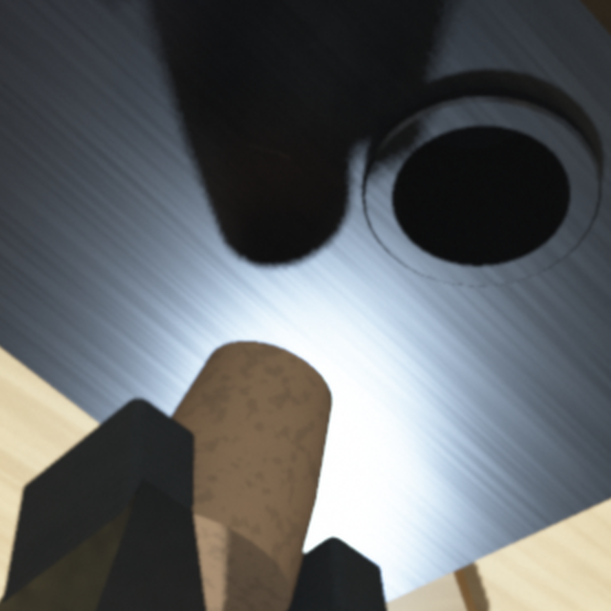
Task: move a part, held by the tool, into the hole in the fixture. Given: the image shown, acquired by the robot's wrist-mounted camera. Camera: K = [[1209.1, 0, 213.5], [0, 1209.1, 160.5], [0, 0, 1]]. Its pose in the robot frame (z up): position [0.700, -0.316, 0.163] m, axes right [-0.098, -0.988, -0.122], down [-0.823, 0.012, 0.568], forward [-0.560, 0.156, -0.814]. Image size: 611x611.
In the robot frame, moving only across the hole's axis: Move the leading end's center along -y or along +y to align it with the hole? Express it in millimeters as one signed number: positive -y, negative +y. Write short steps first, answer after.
Move right ≈ 22.7 mm, along [-0.04, -1.00, 0.00]
Move farther from the camera ≈ -19.5 mm, along [-1.00, 0.04, 0.00]
y: 22.7 × -1.0 + -19.5 × 0.04 = -23.5 mm
=> 23.5
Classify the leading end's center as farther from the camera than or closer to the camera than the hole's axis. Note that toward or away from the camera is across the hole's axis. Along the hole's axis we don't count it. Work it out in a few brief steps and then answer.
Leading end at (268,386), hole at (480,198)
Gap along the axis ≈ 10.4 mm
Pushed straight in, it lands at (276,324)
Its miss has a component of 131.8 px farther from the camera
Scale that way ≈ 6.77 px/mm
Offset = 131.8 / 6.77 = 19.5 mm
=> farther
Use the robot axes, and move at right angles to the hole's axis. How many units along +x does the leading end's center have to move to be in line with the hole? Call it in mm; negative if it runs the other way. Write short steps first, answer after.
Move right ≈ 22.7 mm, along [-0.04, -1.00, 0.00]
Move farther from the camera ≈ -19.5 mm, along [-1.00, 0.04, 0.00]
x: 22.7 × -0.04 + -19.5 × -1.0 = 18.6 mm
=> 18.6
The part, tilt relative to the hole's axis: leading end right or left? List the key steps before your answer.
Leading end at (268,386)
20 mm back along its center line: (210,536)
If it were straight, that would be at (251,530)
The difference has a component of 42.8 px left
At about 9.88 px/mm, that's 42.8 / 9.88 = 4.3 mm
Its tail end leans asin(4.3 / 20) = 12° that way, so its leading end points right
=> right
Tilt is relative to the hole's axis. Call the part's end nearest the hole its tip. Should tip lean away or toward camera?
away
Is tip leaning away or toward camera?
toward
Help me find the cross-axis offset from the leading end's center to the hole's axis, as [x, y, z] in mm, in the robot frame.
[18.5, -23.5, 0.0]
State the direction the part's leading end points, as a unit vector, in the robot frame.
[0.09, -0.22, -0.97]
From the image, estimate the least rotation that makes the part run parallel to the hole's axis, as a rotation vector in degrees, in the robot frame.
[13, 5, 0]
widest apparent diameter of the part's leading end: 134 px
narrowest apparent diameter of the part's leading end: 79 px
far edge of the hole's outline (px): (474,266)
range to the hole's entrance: 13.5 cm
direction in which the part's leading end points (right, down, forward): [0.33, -0.63, 0.70]
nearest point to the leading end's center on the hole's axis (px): (485,259)
